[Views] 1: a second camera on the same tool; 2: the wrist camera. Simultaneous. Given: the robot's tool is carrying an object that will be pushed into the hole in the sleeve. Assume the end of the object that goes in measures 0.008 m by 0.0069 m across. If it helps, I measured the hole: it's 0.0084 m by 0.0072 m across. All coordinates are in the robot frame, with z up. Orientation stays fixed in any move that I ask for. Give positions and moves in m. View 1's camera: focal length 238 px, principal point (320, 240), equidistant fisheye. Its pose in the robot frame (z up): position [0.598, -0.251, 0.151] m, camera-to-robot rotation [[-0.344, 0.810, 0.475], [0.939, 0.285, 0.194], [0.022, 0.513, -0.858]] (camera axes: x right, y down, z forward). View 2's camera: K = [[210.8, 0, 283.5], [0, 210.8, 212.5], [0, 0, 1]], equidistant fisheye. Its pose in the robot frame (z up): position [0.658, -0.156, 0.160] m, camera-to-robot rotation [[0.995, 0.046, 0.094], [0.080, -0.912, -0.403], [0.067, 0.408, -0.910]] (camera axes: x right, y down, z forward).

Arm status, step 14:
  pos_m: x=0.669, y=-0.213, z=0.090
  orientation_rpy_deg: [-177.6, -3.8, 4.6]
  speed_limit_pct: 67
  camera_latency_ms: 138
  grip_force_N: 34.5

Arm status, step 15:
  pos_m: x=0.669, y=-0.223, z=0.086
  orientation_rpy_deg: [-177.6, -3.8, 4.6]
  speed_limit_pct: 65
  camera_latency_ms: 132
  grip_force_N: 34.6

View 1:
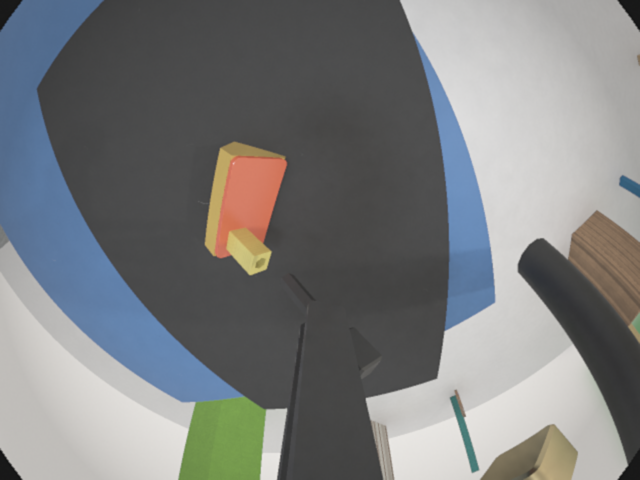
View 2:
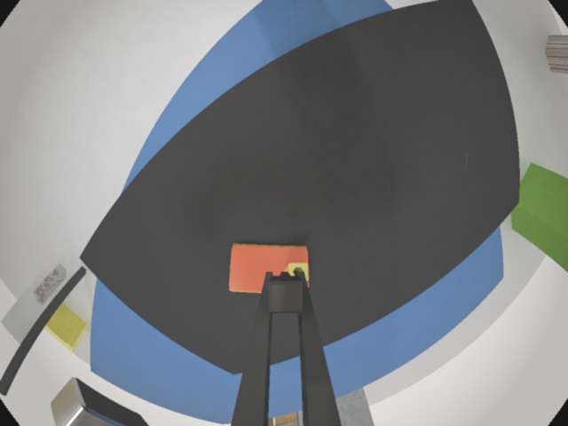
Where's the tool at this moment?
x=0.669, y=-0.223, z=0.086
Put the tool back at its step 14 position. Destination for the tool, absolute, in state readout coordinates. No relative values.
x=0.669, y=-0.213, z=0.090
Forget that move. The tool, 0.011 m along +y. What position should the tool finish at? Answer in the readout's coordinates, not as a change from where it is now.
x=0.669, y=-0.212, z=0.086
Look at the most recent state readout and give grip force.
34.6 N
